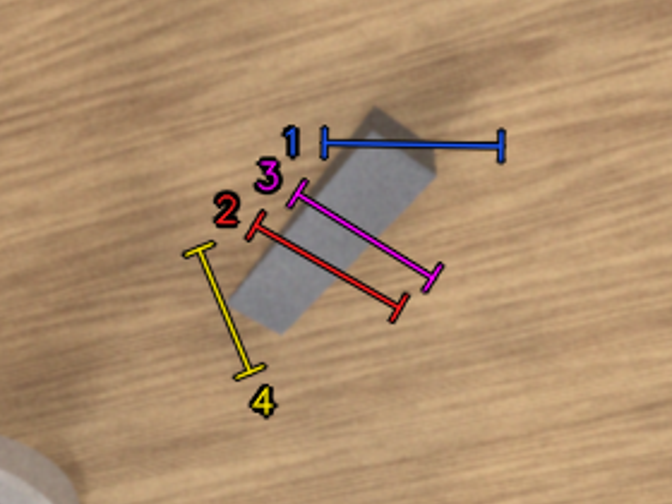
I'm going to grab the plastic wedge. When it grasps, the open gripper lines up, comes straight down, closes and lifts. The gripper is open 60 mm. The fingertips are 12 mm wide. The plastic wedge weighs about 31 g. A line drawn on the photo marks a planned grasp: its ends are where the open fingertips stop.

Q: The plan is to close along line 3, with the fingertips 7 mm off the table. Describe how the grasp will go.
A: It's held firmly, and lifts cleanly.
